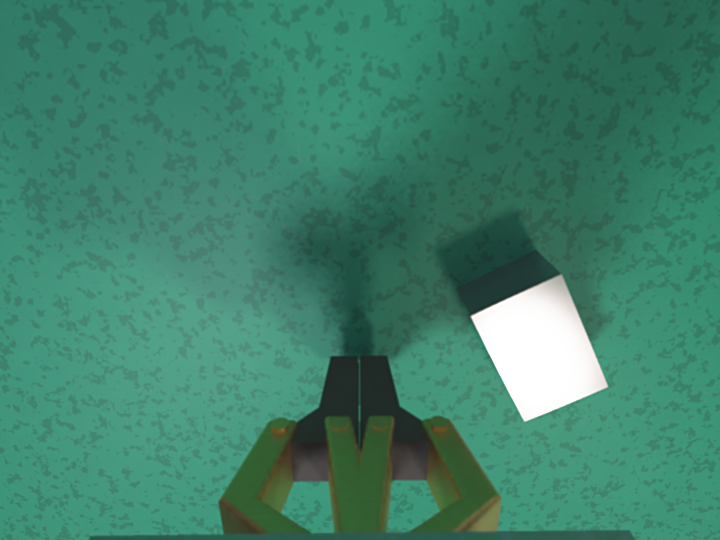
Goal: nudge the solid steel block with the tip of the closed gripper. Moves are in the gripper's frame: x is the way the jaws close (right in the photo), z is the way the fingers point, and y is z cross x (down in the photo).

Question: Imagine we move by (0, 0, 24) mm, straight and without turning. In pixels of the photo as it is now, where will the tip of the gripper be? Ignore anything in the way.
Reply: (358, 336)

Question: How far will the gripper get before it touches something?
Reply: About 10 mm

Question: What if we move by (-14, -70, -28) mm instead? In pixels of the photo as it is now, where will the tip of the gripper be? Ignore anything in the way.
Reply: (292, 180)

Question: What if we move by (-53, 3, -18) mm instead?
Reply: (182, 416)

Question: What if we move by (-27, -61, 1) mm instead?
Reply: (263, 192)

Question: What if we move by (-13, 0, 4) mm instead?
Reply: (320, 365)
